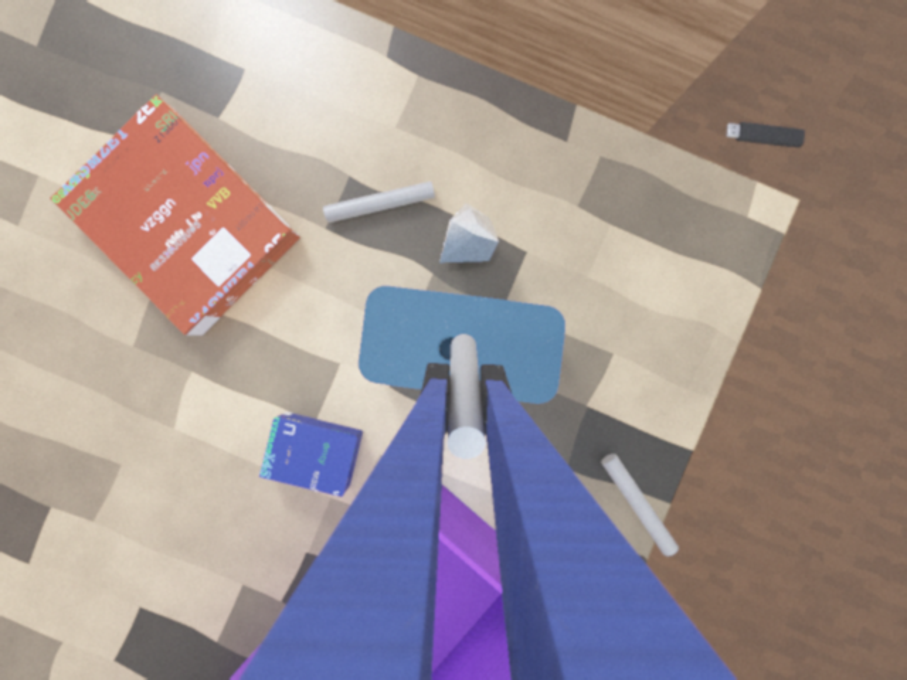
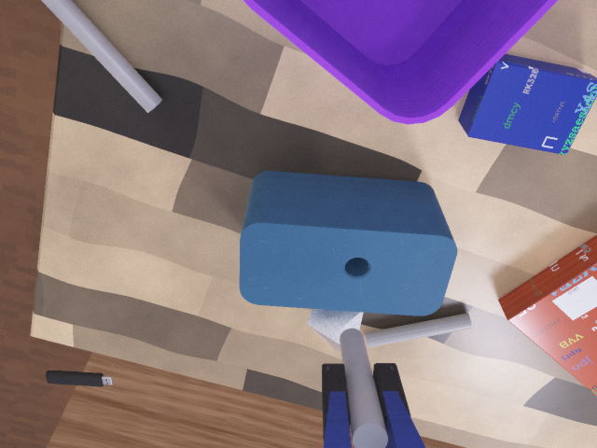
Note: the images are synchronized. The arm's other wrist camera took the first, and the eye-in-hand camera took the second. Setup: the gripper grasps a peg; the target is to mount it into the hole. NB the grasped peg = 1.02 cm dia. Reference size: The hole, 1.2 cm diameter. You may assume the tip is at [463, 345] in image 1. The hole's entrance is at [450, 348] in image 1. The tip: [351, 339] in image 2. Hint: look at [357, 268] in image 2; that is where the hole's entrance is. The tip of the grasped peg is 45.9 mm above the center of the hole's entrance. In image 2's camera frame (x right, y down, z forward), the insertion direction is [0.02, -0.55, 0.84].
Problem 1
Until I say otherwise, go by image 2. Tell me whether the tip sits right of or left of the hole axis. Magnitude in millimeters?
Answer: 6 mm left
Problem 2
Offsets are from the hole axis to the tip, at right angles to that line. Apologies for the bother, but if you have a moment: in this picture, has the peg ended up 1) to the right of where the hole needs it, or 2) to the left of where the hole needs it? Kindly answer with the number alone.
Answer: 2
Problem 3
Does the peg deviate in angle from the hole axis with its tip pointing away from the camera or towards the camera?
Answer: away
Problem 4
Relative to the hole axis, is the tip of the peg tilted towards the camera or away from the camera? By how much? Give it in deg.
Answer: 22° away
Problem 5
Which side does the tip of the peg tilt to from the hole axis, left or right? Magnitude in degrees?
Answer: 3° left
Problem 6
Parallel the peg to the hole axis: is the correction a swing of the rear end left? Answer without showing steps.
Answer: yes
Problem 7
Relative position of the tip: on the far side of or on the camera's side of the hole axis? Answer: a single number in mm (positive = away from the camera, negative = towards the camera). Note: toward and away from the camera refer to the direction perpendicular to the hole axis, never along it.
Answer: +1
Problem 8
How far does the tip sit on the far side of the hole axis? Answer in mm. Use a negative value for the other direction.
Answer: +1
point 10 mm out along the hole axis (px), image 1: [450, 349]
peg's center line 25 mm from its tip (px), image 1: [464, 372]
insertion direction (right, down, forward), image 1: [0.00, 0.01, 1.00]
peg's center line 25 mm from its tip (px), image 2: [356, 367]
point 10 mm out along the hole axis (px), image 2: [358, 281]
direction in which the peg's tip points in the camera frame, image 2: [0.03, -0.20, 0.98]
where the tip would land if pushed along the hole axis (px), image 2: [345, 271]
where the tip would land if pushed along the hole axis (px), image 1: [461, 345]
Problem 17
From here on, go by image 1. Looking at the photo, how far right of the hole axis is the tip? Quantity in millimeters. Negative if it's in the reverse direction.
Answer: +6
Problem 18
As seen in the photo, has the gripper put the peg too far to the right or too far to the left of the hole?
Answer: It has put it too far to the right.
